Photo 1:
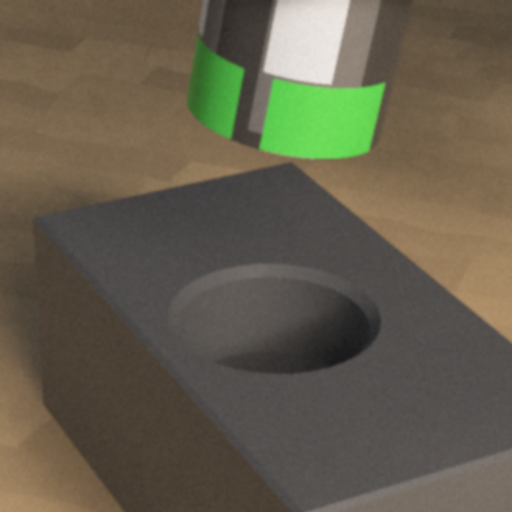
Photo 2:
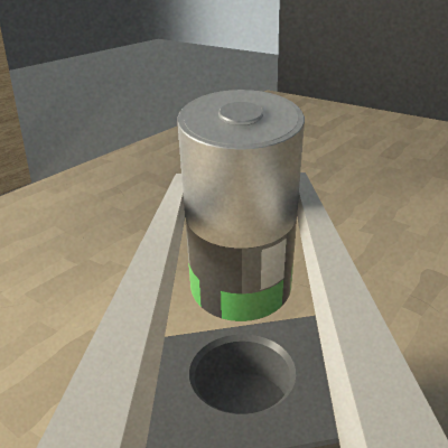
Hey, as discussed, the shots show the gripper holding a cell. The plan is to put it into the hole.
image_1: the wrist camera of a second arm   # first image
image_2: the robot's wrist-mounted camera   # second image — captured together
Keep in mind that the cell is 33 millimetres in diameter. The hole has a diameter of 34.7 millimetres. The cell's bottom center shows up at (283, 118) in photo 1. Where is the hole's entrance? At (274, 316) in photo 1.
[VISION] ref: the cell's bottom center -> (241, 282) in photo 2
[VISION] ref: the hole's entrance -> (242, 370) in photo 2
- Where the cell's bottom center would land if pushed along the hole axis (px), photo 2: (241, 370)
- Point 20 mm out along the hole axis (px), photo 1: (278, 217)
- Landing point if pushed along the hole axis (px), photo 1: (275, 316)
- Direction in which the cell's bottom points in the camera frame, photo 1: [-0.17, 0.83, 0.53]
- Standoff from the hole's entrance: 38.5 mm
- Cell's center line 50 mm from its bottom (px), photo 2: (240, 151)
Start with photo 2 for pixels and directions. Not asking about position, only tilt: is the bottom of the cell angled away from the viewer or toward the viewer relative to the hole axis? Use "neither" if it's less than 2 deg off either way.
Away
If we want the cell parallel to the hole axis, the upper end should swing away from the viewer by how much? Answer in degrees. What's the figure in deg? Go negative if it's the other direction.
9
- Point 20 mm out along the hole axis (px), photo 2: (242, 327)
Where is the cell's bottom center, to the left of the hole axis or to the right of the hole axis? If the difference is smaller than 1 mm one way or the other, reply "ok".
ok
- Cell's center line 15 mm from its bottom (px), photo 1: (301, 32)
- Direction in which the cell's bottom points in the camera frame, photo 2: [0.01, 0.82, 0.58]
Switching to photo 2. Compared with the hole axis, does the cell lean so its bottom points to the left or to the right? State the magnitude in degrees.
0 deg
